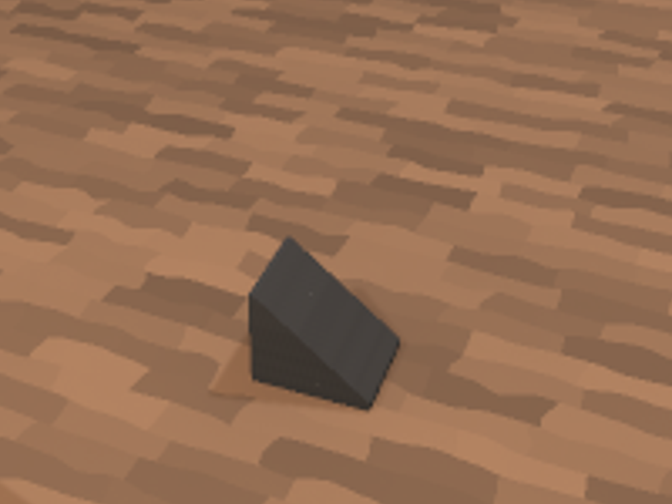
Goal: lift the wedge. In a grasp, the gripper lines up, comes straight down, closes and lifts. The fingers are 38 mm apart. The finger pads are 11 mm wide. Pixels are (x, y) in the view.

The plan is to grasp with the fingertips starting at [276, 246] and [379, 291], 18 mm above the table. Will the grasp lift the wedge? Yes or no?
No
